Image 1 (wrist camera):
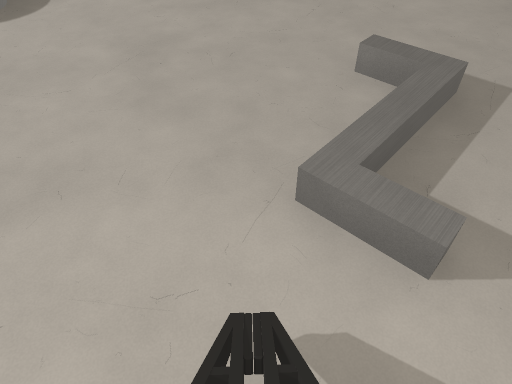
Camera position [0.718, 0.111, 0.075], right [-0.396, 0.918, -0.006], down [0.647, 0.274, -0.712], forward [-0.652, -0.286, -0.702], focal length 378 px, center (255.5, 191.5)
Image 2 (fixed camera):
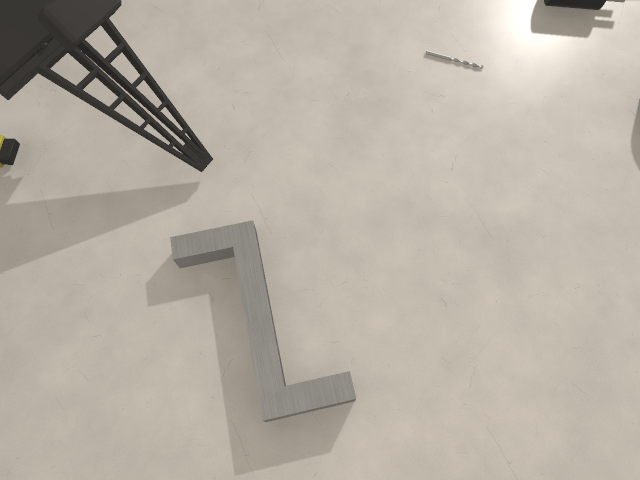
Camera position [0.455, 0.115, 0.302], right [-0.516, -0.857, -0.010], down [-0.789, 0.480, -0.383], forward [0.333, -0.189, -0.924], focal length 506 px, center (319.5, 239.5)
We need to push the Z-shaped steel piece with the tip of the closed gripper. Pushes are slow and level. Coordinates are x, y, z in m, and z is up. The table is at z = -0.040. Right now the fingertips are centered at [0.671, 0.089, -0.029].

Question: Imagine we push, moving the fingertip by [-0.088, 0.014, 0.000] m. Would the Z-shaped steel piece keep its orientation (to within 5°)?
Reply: Yes

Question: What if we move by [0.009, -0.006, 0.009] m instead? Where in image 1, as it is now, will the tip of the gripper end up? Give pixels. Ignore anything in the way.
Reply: [215, 325]
